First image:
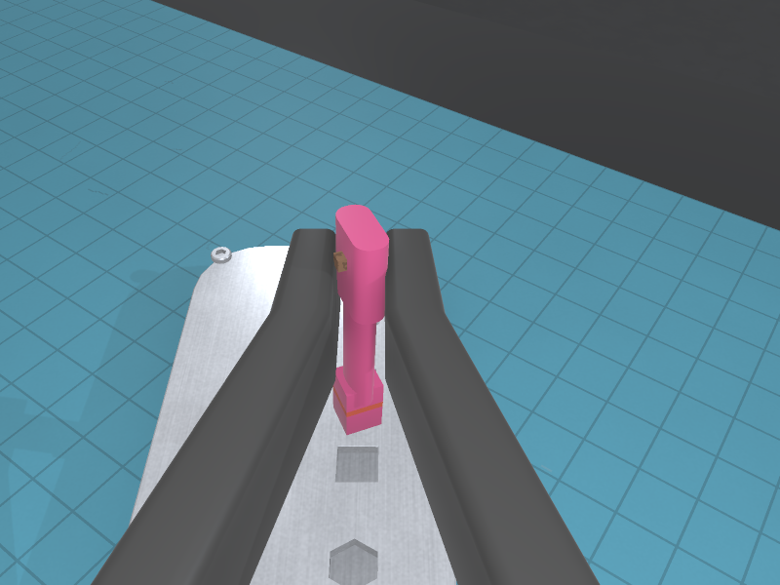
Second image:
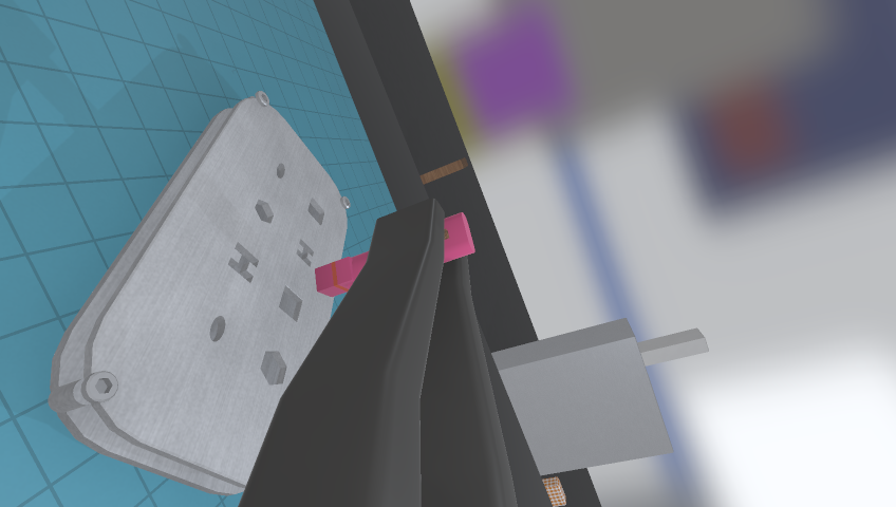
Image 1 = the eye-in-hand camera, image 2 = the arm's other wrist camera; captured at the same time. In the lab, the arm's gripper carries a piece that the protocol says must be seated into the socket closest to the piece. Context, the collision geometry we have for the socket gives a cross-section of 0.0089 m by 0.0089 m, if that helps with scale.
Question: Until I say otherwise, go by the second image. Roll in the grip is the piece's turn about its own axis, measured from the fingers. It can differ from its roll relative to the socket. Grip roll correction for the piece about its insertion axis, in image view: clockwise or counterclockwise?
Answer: clockwise
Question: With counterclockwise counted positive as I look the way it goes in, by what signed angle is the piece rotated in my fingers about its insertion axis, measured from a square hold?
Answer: 23°
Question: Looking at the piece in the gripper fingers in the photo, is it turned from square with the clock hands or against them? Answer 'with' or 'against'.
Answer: against
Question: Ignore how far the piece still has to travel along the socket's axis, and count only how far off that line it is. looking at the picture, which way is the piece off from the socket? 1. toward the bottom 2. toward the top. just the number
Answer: 2
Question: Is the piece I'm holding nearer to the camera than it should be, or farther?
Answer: It's farther than it should be.
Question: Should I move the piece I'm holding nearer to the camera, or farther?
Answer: I should move it nearer.
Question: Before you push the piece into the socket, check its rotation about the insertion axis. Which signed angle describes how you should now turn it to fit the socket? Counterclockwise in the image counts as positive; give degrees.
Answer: -23°
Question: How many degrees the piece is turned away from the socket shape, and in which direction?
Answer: 23° counterclockwise
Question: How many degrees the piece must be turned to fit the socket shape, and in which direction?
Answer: 23° clockwise
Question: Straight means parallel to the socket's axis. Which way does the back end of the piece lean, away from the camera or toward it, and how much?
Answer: Away from the camera, 2 degrees.
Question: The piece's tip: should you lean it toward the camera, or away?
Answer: away
